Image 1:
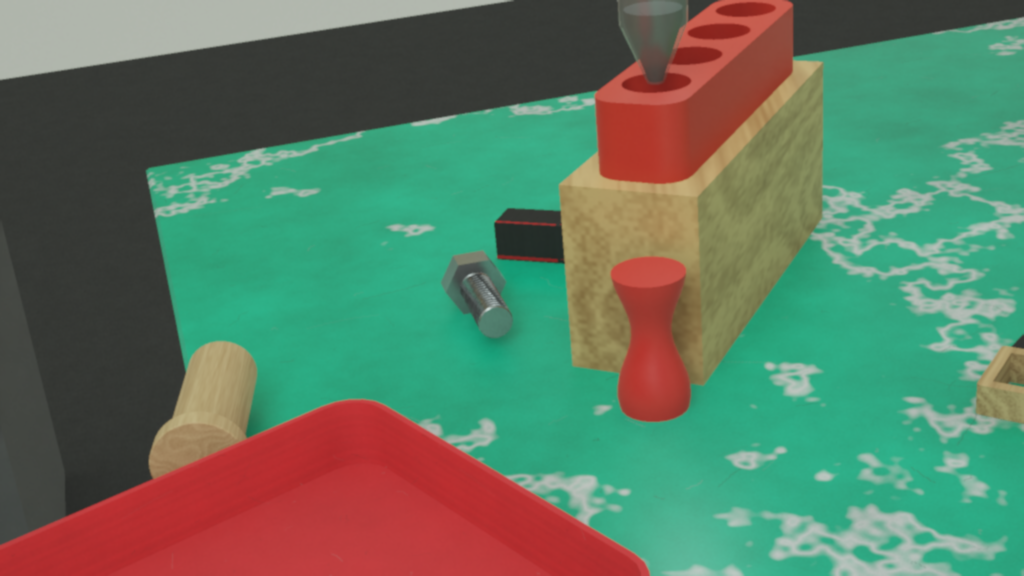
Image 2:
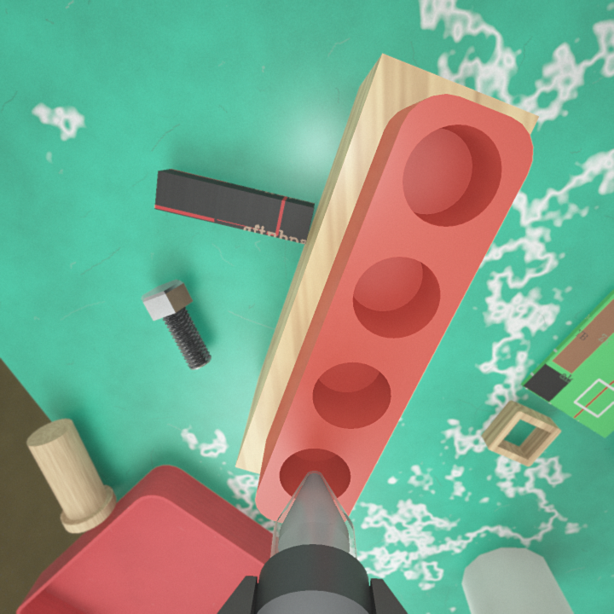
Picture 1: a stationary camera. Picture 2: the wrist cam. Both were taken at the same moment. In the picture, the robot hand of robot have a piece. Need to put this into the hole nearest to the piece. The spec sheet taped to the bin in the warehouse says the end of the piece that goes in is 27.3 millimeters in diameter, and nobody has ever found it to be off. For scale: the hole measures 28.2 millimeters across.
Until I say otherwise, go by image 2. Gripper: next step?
It's lined up and straight, so slide it straight in.
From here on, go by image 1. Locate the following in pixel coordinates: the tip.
(655, 82)
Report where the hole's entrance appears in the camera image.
(656, 82)
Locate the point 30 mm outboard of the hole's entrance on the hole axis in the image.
(653, 8)
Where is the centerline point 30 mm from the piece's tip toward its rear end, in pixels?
(652, 8)
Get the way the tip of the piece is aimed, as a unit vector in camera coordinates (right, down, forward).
[0.08, 0.91, 0.41]
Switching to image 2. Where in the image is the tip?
(314, 477)
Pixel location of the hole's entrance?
(314, 477)
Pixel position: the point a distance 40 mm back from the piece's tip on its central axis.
(313, 578)
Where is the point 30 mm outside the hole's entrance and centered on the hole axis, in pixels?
(314, 547)
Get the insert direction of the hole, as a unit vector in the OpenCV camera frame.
[0.03, -0.37, 0.93]
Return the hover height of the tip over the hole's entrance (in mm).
0.2 mm
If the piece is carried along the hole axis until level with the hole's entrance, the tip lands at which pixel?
(314, 477)
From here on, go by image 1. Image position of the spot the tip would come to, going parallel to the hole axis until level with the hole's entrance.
(655, 82)
